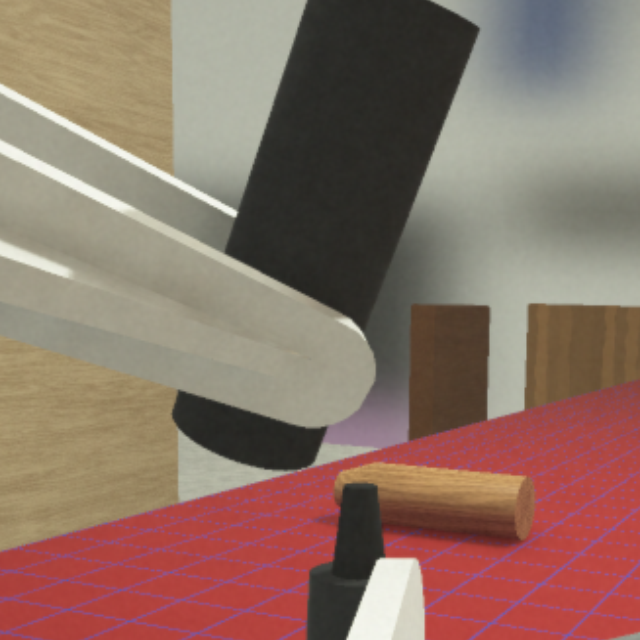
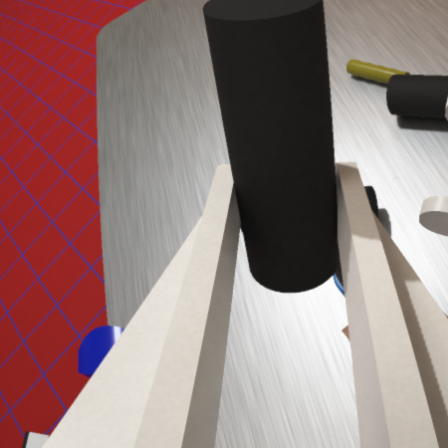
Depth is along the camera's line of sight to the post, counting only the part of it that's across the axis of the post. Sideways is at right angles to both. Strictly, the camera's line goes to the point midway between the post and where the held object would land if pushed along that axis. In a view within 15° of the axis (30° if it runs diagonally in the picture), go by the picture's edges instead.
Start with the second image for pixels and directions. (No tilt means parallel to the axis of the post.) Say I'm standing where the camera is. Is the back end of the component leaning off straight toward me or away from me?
Away
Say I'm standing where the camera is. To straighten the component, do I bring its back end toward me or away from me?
Toward
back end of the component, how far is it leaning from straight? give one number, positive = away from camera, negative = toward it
+8°
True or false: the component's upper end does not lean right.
false
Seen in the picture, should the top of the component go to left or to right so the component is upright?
left
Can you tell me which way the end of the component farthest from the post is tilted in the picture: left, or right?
Right
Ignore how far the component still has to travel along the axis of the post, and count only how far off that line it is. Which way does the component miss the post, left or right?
left
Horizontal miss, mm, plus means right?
-11.9 mm
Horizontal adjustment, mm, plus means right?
11.9 mm
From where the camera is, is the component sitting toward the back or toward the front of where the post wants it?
front
